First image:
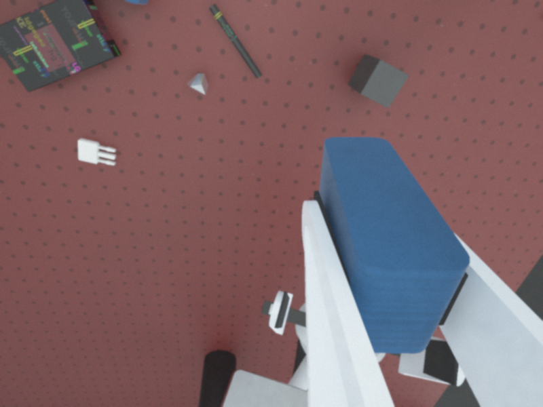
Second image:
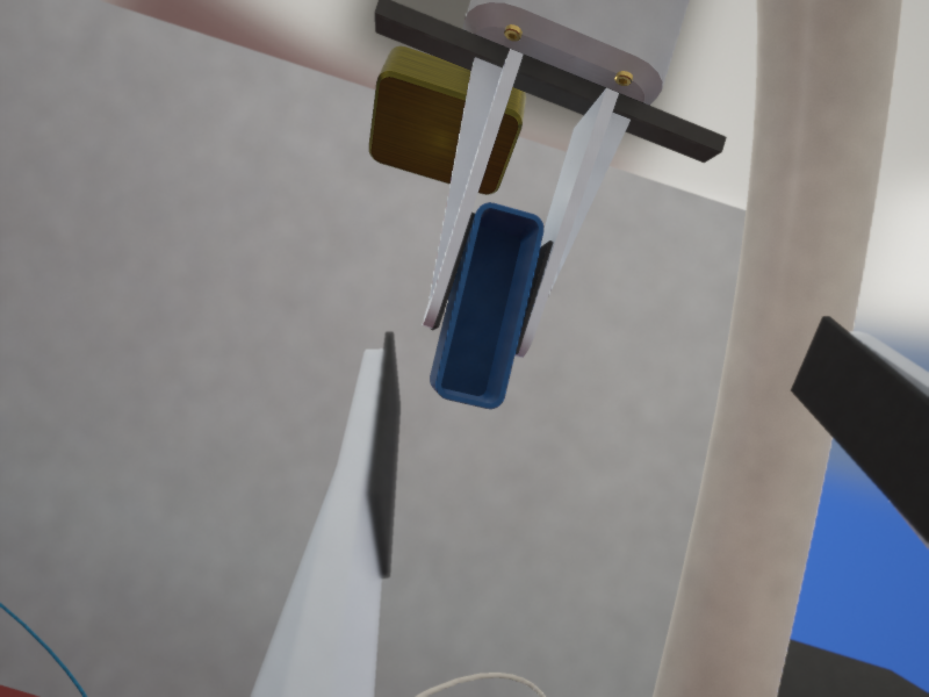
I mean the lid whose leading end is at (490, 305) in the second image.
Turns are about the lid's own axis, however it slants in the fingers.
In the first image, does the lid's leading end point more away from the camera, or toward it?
Away
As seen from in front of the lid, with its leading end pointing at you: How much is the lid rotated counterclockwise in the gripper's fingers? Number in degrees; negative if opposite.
4.5
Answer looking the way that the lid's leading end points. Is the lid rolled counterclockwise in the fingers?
No
